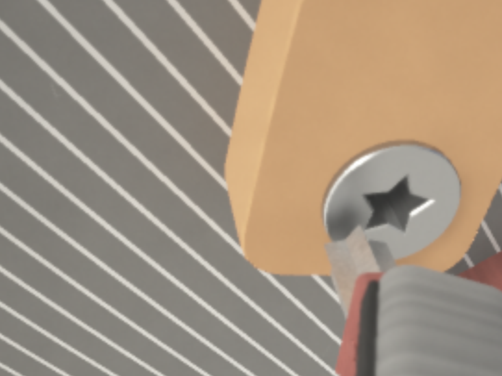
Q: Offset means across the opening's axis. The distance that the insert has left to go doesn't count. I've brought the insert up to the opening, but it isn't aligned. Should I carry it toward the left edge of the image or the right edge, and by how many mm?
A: The right edge, 11.6 mm
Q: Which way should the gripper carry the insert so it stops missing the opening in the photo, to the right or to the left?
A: It should carry it to the right.
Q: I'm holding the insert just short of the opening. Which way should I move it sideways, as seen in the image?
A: Right.
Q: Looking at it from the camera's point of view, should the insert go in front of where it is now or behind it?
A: front
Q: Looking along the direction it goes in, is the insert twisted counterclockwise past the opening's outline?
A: Yes.
